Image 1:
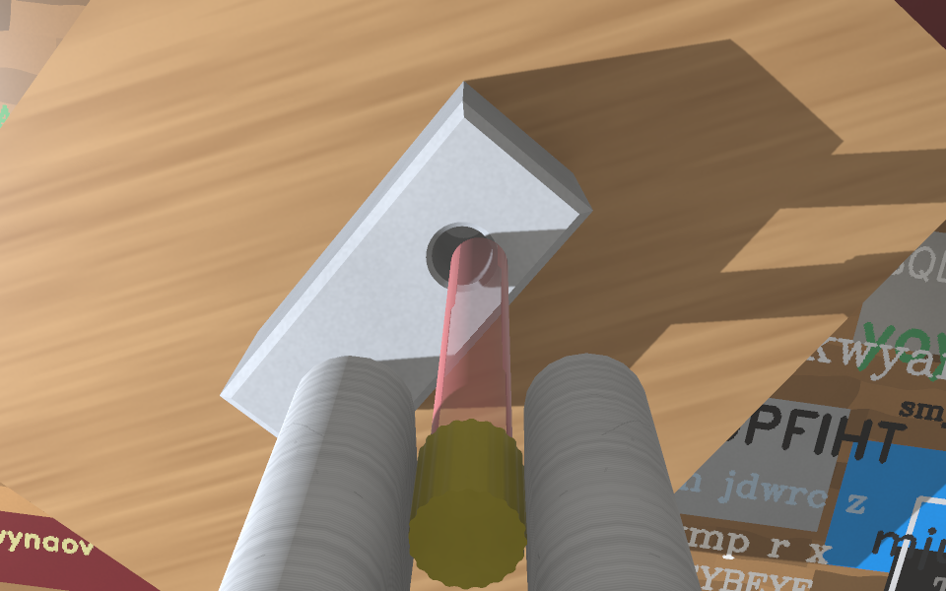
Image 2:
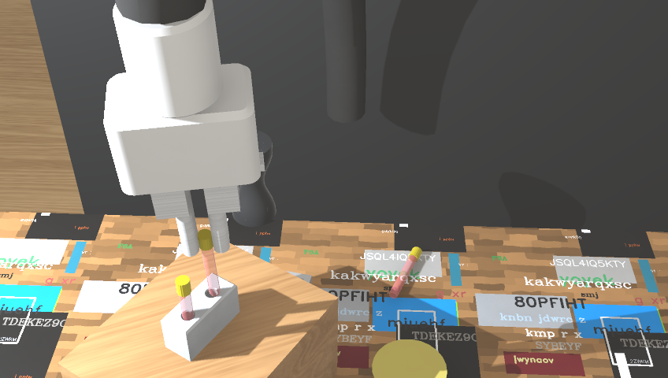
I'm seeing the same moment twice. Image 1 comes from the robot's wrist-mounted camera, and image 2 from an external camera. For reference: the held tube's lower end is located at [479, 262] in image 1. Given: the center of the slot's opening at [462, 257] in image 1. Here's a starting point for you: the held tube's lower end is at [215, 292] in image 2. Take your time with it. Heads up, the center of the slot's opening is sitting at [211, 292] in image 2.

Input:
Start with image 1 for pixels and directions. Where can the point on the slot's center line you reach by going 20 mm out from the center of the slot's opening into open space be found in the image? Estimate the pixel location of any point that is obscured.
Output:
[461, 297]
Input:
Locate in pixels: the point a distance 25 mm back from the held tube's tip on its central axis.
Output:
[476, 333]
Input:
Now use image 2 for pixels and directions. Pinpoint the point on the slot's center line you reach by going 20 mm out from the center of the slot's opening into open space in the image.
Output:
[209, 274]
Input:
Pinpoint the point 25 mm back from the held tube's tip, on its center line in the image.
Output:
[211, 272]
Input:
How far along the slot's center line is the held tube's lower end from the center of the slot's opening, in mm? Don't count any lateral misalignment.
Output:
0.5 mm
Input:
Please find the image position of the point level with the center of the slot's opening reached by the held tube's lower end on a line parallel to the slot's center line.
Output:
[215, 292]
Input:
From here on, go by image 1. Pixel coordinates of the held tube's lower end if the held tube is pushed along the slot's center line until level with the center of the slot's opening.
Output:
[479, 261]
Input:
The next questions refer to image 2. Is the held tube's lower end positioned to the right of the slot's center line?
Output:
Yes
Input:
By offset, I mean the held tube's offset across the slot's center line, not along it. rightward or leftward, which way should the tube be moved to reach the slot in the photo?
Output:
leftward
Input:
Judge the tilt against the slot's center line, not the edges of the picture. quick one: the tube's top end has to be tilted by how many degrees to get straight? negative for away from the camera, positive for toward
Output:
-5°
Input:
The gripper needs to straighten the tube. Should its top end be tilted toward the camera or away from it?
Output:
away
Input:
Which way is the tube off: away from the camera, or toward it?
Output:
toward
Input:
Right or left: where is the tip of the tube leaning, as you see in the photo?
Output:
right
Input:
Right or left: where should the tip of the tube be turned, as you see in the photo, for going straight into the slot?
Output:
left
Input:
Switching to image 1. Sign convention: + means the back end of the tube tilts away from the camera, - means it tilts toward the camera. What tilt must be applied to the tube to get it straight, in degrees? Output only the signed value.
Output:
-5
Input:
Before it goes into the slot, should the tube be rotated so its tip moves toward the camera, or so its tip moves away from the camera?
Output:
It should be rotated so its tip moves away from the camera.
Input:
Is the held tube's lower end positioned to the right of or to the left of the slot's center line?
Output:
Right
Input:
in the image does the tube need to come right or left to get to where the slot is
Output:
left
